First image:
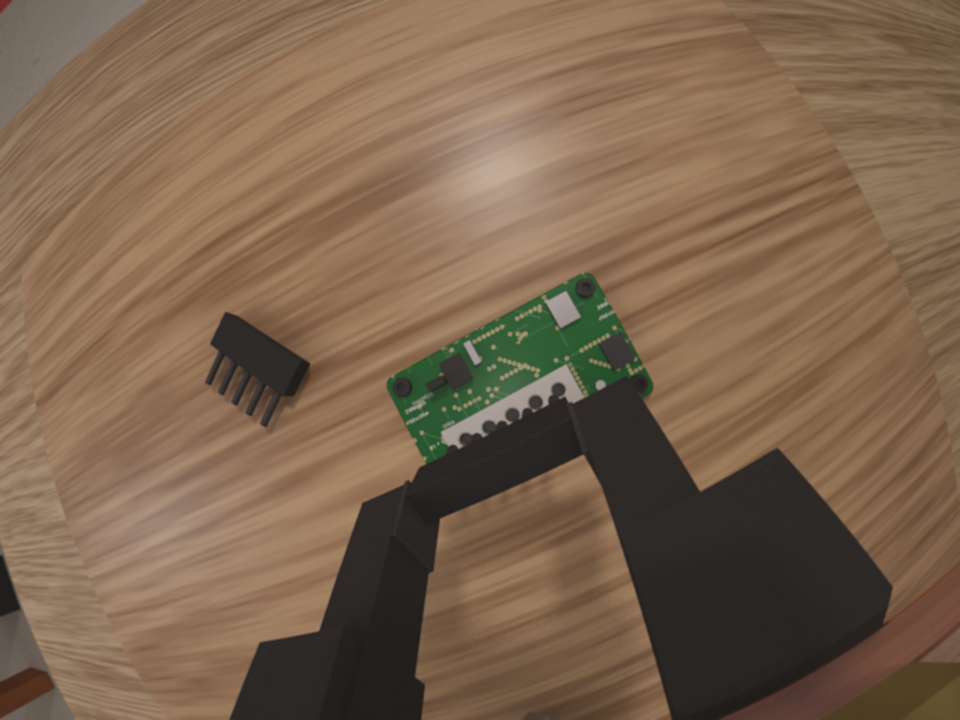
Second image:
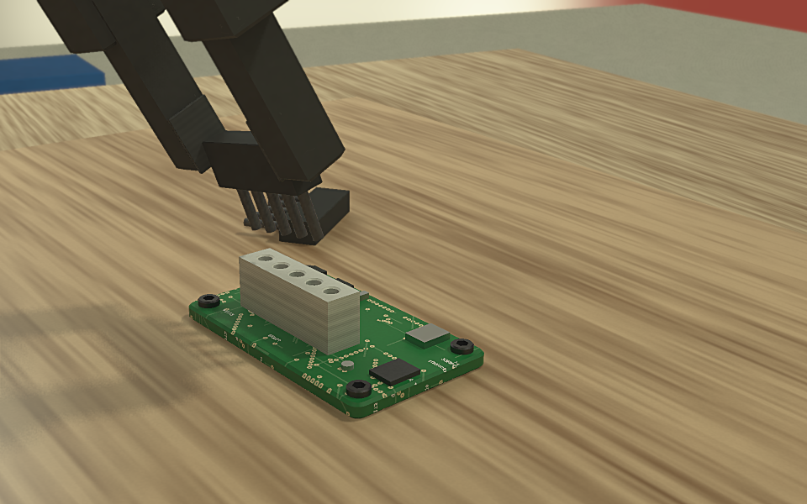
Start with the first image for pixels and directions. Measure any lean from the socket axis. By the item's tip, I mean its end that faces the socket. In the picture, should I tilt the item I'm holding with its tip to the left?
Yes
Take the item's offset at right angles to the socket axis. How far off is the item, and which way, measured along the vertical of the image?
2 mm toward the bottom
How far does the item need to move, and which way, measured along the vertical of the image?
2 mm toward the top
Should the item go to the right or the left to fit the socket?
It should go to the right.
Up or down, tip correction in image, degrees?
Down 18°
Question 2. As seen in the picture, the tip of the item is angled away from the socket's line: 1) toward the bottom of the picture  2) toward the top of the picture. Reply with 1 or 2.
2
